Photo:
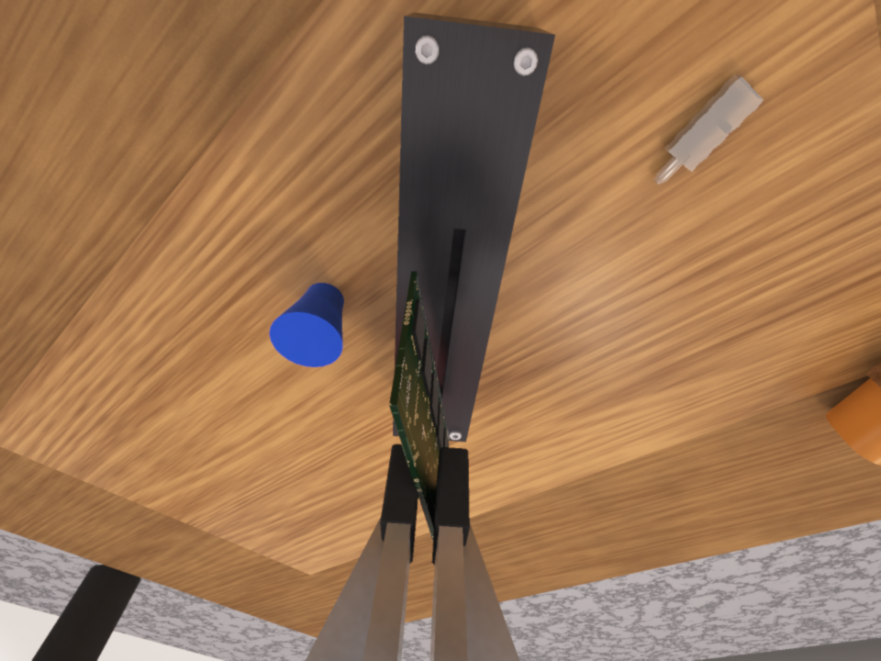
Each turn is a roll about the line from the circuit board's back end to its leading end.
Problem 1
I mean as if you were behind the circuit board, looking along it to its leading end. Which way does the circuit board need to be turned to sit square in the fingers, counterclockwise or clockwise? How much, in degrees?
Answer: 11° clockwise
